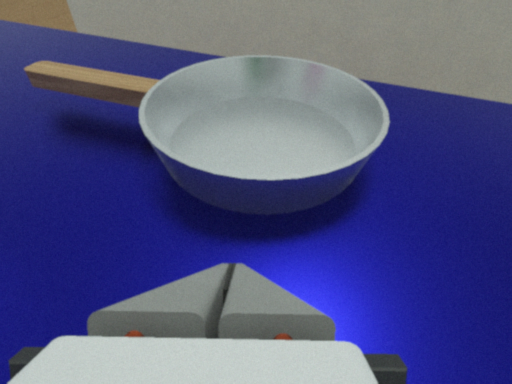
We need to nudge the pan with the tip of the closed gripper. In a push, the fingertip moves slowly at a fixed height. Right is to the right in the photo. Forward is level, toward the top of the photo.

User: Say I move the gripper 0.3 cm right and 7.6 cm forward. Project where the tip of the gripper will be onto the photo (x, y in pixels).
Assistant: (243, 168)

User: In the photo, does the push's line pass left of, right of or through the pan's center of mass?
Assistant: Through it

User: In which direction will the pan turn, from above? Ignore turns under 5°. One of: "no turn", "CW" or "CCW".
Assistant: no turn

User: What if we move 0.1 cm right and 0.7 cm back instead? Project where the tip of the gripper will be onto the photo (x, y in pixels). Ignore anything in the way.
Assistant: (234, 284)
